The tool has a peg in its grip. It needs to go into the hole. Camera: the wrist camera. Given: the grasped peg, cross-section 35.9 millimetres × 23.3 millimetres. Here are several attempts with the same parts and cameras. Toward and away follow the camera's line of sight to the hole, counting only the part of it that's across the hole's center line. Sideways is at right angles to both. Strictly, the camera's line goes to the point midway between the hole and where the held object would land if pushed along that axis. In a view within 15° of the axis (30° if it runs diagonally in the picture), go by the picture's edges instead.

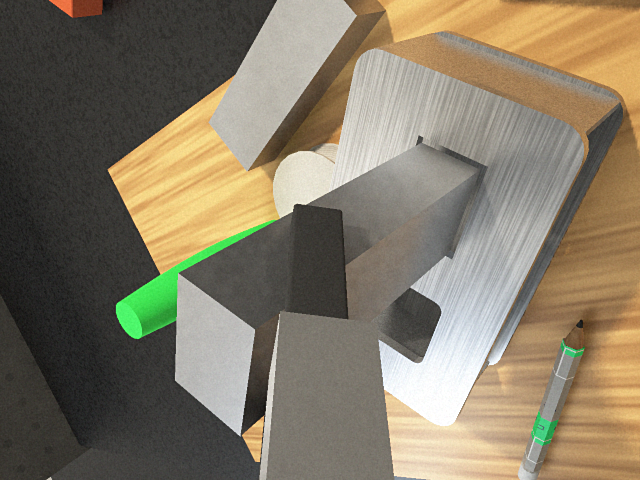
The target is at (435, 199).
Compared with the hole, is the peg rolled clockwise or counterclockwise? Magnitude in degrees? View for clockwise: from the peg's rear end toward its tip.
0 degrees

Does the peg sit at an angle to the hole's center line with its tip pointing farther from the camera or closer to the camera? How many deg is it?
0 degrees

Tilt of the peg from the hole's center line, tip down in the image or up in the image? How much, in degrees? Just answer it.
0 degrees

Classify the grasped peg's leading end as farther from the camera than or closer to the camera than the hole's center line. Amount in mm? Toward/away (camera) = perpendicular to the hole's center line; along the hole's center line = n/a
0.0 mm
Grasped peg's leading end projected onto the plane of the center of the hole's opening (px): (435, 199)

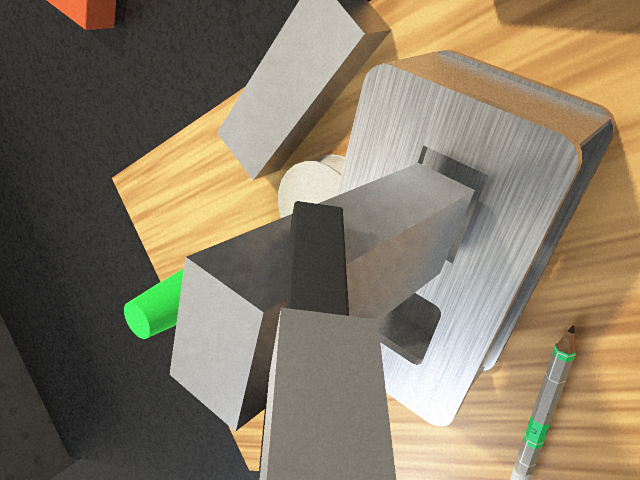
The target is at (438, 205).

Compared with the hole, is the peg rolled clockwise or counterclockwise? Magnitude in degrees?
0 degrees

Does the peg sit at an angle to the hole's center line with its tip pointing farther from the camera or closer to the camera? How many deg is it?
Farther, 3 degrees

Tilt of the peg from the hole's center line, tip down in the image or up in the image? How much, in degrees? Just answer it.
Down, 2 degrees

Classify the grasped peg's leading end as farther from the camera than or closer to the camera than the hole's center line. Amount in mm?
Closer, 0.3 mm
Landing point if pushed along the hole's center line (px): (442, 210)

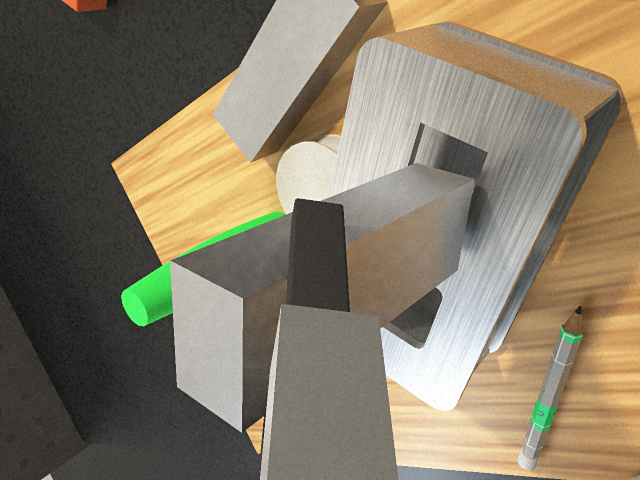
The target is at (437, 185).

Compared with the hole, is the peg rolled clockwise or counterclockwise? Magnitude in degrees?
Counterclockwise, 11 degrees

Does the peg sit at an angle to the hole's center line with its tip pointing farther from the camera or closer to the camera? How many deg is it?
Farther, 3 degrees

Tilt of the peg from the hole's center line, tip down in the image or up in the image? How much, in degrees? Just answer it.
Down, 4 degrees
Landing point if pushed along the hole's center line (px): (444, 211)

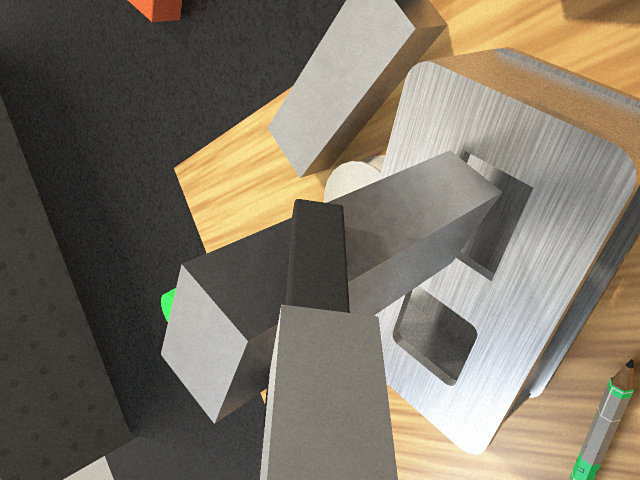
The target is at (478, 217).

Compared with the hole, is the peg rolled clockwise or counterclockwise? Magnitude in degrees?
Clockwise, 12 degrees

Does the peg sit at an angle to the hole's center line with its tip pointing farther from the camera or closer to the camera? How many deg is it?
Farther, 2 degrees

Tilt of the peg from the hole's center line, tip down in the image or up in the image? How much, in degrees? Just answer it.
Up, 2 degrees

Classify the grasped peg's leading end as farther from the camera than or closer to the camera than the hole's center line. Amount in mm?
Farther, 5.8 mm
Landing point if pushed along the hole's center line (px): (457, 205)

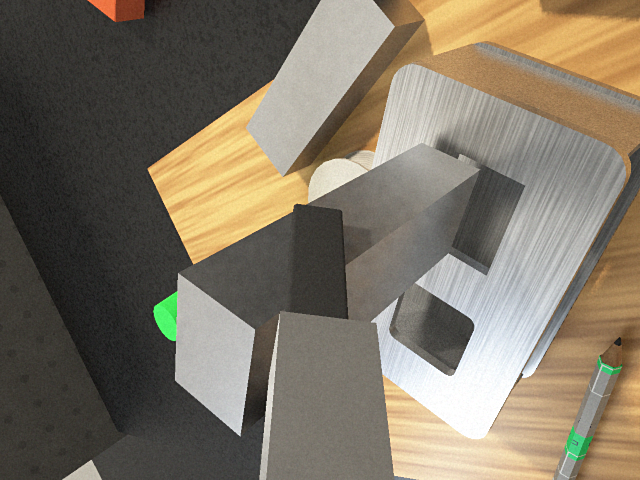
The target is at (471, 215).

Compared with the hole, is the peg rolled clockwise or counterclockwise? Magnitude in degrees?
0 degrees

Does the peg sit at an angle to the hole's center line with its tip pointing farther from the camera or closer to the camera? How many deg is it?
Farther, 3 degrees

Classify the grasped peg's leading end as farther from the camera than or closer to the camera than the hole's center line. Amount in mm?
Farther, 5.0 mm
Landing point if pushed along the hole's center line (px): (442, 194)

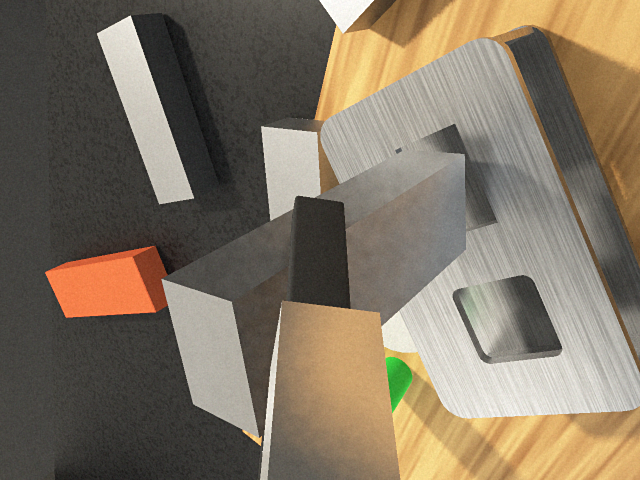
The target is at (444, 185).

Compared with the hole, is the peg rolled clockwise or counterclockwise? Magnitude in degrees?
Clockwise, 24 degrees

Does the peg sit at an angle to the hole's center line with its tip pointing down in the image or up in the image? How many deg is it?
Up, 2 degrees

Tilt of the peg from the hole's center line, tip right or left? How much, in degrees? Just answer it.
Right, 3 degrees

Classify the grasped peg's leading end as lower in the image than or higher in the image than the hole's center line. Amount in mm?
Lower, 1.3 mm
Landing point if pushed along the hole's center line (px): (448, 189)

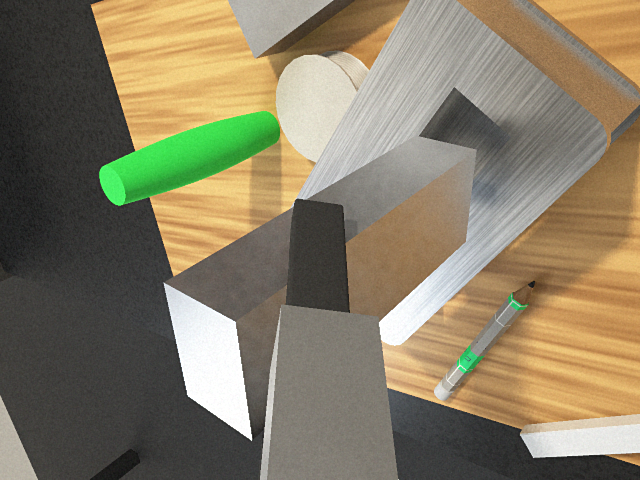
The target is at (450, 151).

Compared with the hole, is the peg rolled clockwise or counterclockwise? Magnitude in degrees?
Counterclockwise, 31 degrees

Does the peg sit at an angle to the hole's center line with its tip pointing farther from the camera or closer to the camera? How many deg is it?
Closer, 2 degrees

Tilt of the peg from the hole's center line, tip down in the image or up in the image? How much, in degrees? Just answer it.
Up, 1 degree
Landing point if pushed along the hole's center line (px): (462, 174)

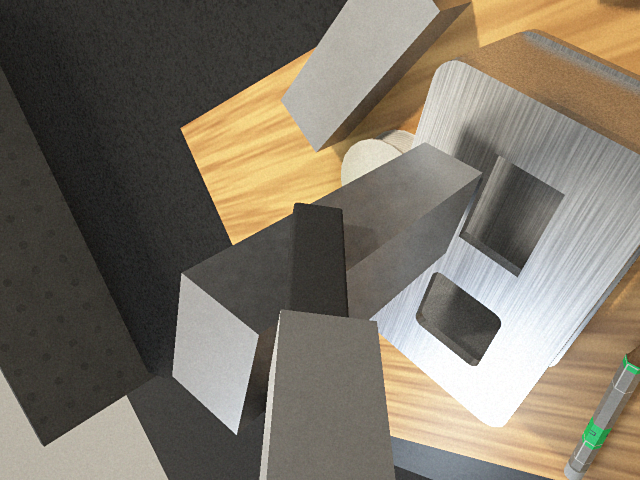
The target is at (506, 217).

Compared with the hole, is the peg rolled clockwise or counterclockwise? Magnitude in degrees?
Counterclockwise, 1 degree

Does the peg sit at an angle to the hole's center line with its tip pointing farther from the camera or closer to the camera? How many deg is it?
Farther, 9 degrees

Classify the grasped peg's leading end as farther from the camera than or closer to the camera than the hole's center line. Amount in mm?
Farther, 11.2 mm
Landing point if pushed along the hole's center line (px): (454, 187)
